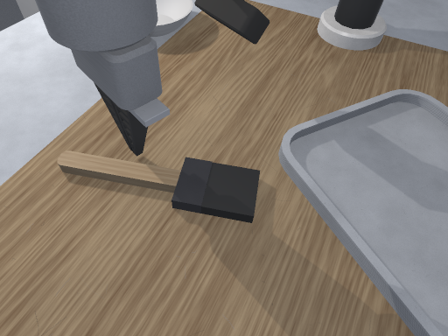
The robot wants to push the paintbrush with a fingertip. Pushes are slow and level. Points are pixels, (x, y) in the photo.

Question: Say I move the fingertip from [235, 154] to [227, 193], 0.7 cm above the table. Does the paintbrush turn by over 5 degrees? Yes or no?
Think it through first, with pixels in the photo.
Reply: In the photo, it goes mostly down.
The center of mass is at [177, 181].
The push's line passes right of the center of mass.
Pushing down, right of the center of mass, turns it clockwise.
Answer: Yes
